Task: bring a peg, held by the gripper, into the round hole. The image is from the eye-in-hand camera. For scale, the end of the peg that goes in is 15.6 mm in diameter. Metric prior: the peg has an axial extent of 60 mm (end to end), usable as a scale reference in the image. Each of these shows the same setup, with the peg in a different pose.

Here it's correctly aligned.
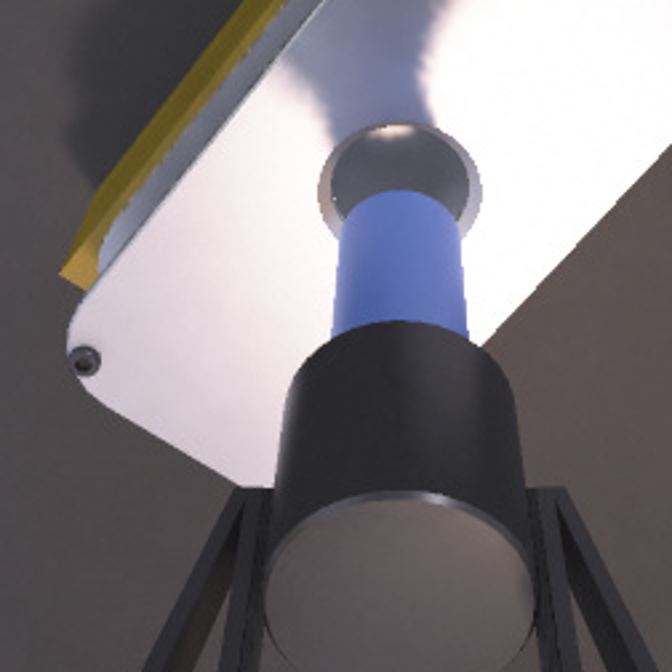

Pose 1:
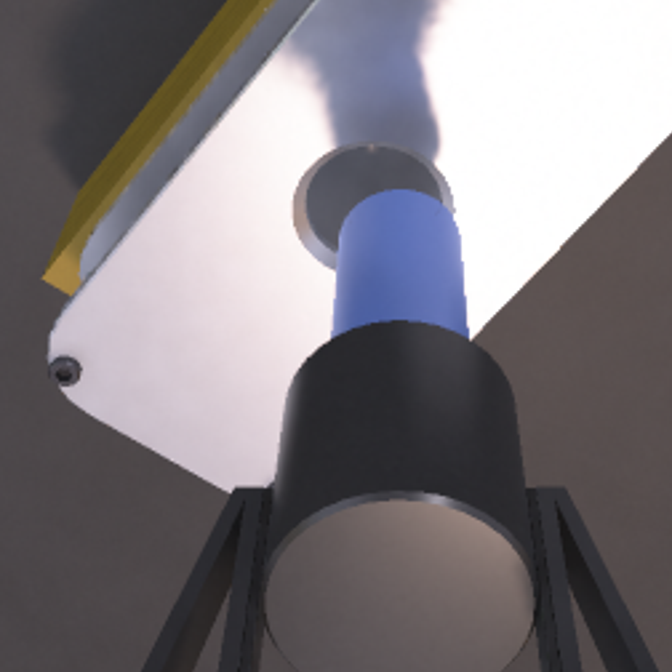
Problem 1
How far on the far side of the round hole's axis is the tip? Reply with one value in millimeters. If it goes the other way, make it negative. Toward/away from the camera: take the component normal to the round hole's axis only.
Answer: -4.1
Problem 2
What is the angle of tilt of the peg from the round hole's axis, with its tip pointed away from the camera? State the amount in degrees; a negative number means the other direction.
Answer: 2

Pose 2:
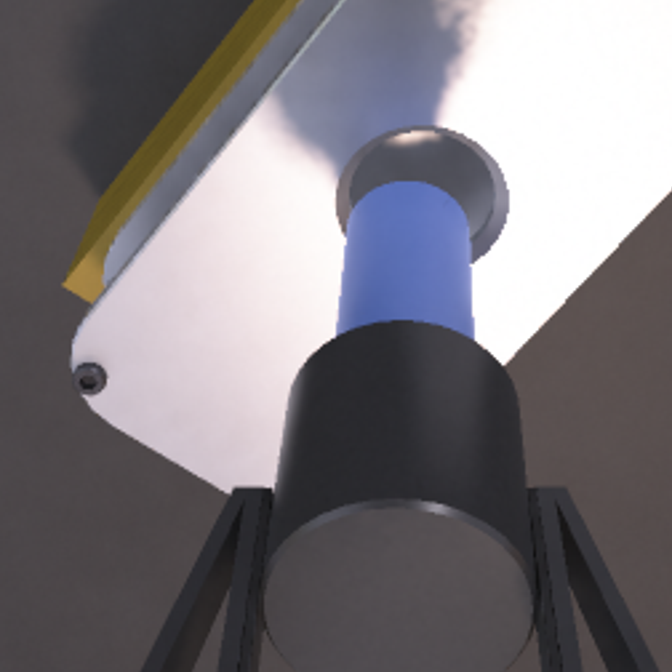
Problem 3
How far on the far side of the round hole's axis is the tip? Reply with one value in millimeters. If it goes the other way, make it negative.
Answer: 1.8
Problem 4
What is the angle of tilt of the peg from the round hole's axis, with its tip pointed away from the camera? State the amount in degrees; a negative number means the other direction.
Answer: -2

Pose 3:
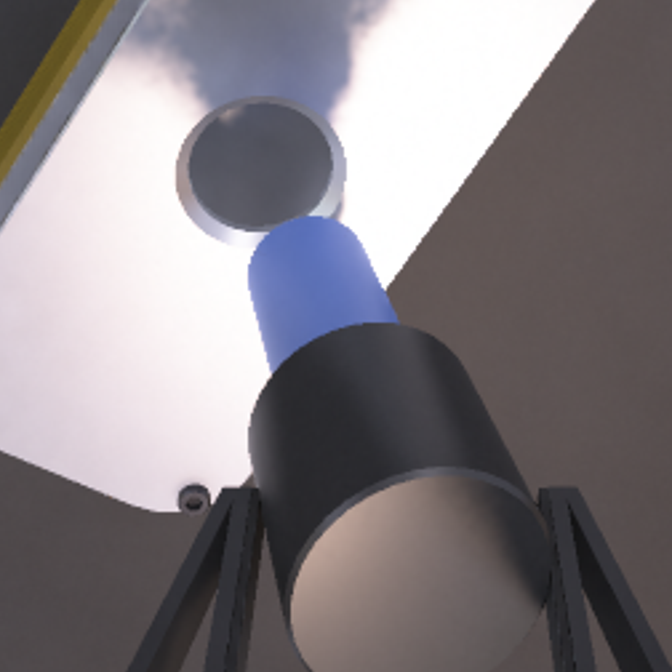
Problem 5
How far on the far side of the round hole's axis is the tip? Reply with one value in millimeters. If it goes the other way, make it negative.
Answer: 9.5
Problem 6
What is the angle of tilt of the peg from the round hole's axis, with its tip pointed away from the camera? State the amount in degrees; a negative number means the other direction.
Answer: 3

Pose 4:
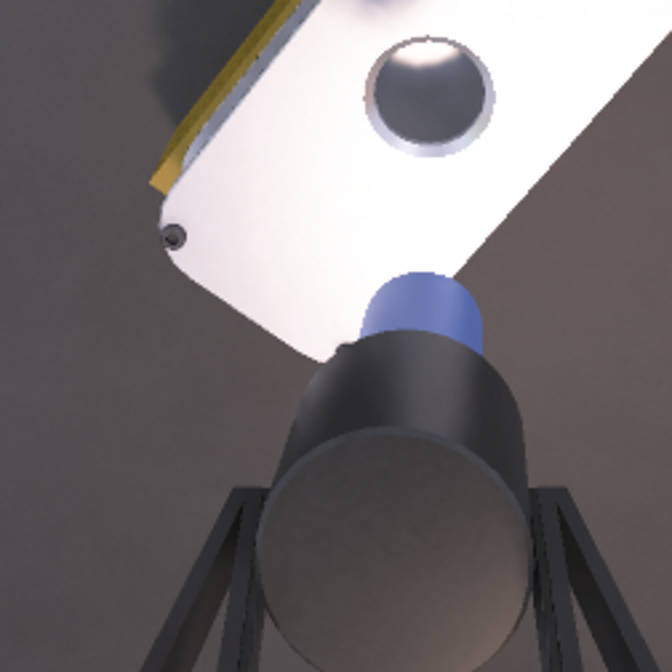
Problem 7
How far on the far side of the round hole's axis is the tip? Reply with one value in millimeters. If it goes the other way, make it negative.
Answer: 9.5
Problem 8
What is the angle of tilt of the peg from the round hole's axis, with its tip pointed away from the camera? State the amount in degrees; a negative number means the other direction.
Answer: 12

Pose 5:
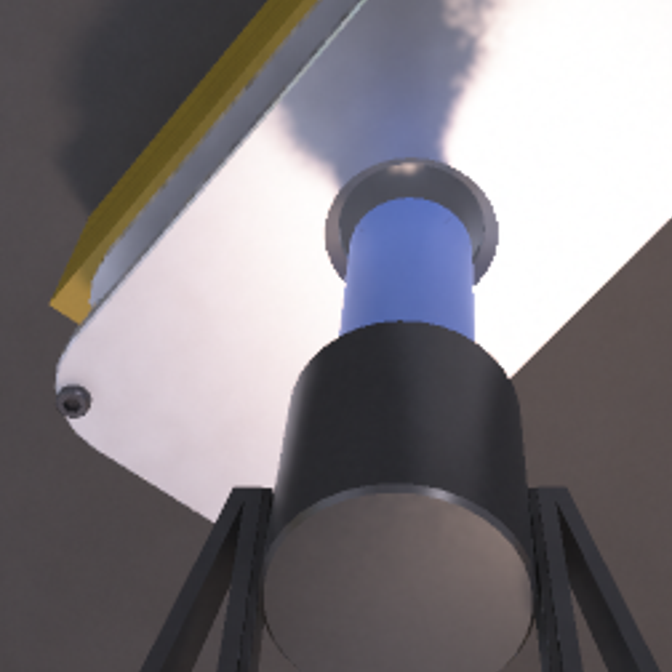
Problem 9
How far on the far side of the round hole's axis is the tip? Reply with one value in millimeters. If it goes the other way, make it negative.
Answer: 0.8
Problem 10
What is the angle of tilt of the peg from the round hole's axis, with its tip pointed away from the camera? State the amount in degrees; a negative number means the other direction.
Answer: 1

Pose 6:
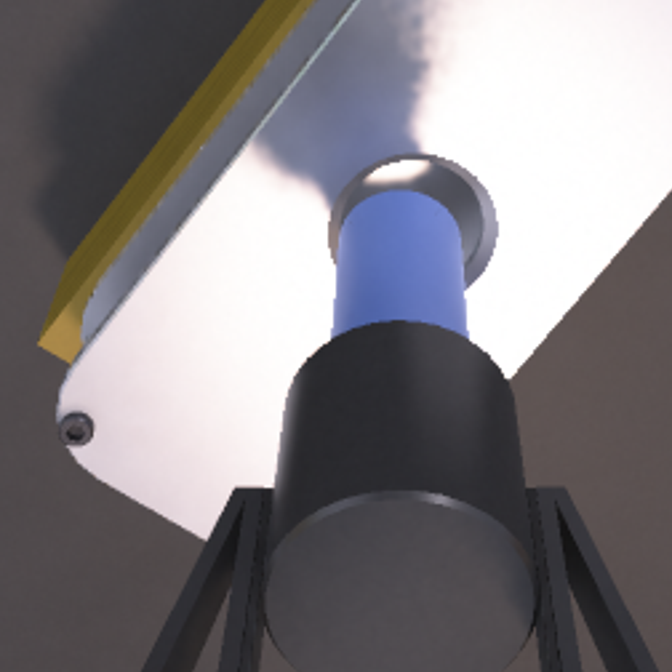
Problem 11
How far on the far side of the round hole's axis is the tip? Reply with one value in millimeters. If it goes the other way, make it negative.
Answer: -1.5
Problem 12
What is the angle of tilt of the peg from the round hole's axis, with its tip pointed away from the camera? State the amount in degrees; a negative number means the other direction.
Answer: -4

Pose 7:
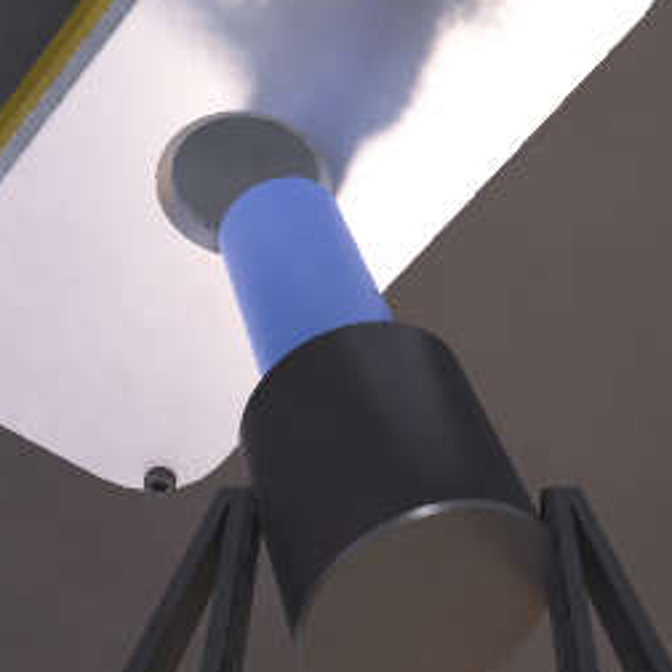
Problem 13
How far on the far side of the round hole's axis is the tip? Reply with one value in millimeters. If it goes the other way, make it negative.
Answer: 1.6
